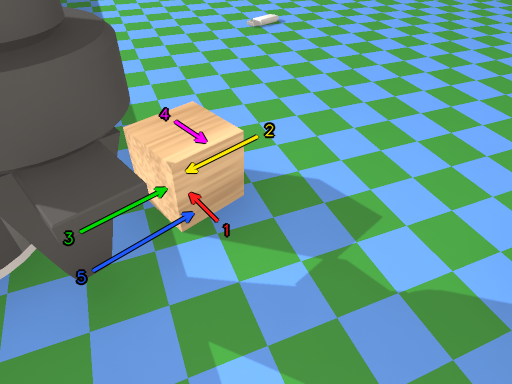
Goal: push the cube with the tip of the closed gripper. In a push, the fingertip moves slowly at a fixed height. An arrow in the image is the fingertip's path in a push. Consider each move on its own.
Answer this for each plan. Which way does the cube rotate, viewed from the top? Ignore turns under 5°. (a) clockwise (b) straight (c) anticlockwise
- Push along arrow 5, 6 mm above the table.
c
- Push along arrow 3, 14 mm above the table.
b
